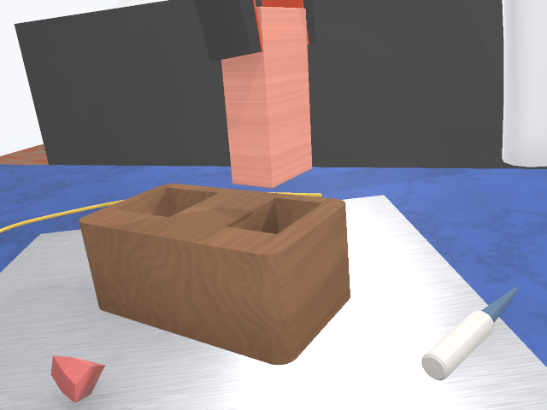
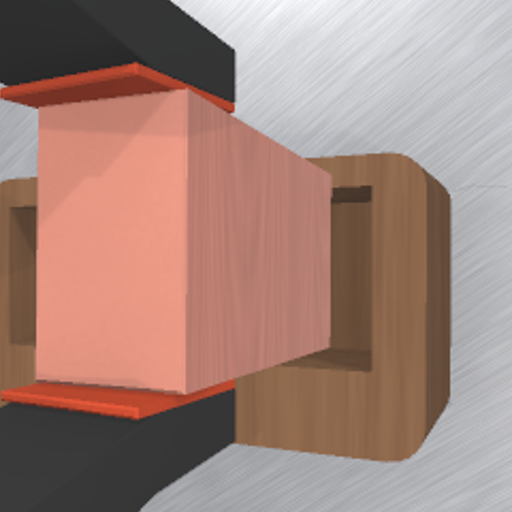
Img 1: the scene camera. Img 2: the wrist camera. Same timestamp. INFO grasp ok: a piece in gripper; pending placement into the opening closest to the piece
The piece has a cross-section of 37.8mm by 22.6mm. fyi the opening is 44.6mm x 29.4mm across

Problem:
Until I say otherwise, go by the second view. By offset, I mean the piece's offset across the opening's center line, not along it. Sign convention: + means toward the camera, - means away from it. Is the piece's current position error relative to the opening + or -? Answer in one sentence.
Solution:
The error is -.

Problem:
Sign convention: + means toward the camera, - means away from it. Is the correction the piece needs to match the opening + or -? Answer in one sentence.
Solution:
The correction is +.

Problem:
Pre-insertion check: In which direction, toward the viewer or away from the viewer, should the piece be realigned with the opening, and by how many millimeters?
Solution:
Toward the viewer, 1.7 mm

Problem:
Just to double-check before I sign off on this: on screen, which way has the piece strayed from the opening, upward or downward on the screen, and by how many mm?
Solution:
Upward, 4.3 mm

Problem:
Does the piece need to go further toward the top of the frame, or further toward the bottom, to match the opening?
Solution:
Further toward the bottom

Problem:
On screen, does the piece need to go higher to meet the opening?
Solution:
No
